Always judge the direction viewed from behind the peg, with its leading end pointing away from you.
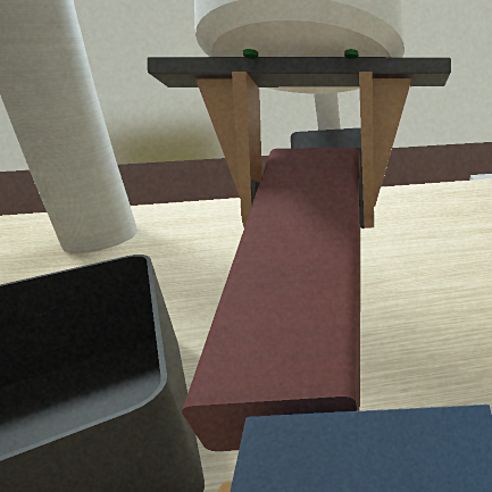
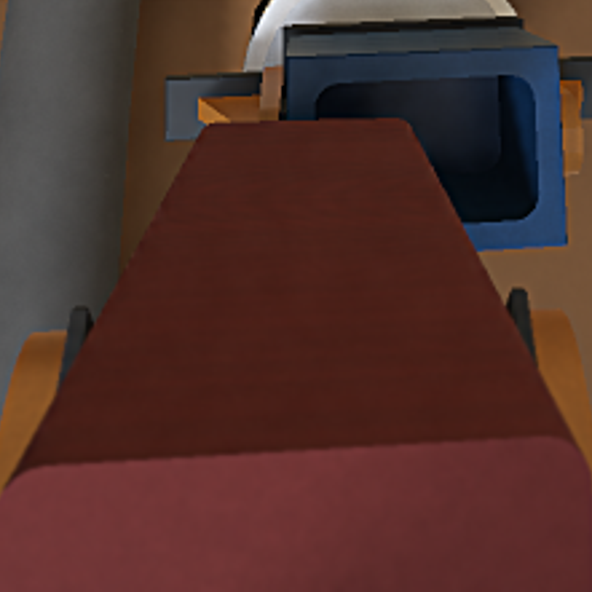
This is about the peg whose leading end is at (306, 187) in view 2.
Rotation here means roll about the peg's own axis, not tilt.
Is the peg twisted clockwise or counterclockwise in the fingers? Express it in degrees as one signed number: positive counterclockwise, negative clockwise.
0
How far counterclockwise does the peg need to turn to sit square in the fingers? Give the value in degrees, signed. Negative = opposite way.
0
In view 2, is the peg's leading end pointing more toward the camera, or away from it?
away
